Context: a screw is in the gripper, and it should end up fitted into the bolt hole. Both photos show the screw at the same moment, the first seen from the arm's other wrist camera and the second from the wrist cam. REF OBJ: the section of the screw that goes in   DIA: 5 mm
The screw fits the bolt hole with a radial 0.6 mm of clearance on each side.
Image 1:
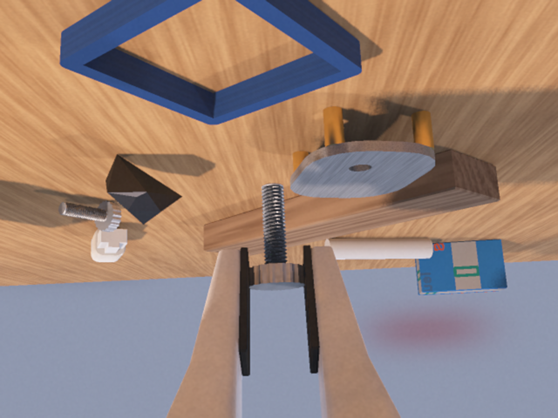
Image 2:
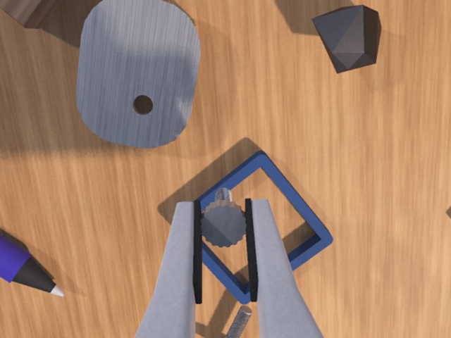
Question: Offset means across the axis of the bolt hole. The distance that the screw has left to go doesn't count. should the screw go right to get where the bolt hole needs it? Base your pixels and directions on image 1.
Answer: yes
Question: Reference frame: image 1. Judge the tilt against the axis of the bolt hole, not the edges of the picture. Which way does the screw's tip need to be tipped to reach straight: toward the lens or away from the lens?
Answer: Toward the lens, by 2°.
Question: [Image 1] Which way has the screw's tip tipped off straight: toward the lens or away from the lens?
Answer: Away from the lens, by 2°.
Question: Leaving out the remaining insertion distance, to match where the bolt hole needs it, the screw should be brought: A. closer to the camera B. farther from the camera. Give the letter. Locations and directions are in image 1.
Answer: B
